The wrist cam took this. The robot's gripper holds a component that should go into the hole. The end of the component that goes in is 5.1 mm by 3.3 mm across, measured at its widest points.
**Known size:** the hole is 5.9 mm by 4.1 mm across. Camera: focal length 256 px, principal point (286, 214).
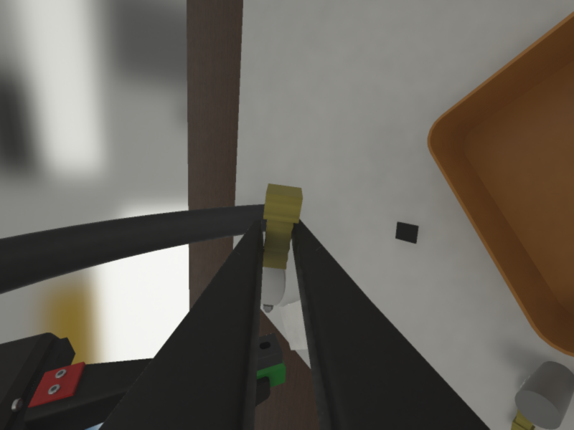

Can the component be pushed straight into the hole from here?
Not yet. Swing the component's rear end 6° left, pivoting on its leading end. Turn it 21° counterclockwise, as seen from its rear end. Move the component 1 mm left and 4 mm farther from the camera. Then push it straight in.
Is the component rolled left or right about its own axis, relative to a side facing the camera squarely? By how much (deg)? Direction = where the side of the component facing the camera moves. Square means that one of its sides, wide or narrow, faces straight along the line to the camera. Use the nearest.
Can't tell exactly from this view: somewhere between 3° left and 25° right. I'd look again from closer, or from another side.
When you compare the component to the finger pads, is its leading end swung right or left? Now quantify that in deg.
left, 10°
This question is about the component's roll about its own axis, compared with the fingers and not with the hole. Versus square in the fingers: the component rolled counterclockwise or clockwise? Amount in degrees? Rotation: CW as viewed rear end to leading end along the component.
Unclear from this view: probably between 15° clockwise and 14° counterclockwise. I'd look again from closer, or from another side.
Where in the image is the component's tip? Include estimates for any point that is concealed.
(267, 311)
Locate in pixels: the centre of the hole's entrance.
(265, 345)
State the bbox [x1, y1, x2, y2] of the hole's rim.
[259, 341, 270, 349]
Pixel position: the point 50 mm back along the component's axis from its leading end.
(281, 214)
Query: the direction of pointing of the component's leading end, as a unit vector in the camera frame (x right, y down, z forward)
[-0.14, 0.90, 0.40]
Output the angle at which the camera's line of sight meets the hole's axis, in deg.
40°
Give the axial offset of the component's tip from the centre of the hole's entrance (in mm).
27 mm
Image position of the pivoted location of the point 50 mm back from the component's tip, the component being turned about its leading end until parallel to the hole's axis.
(268, 212)
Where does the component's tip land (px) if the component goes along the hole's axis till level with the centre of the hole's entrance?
(266, 352)
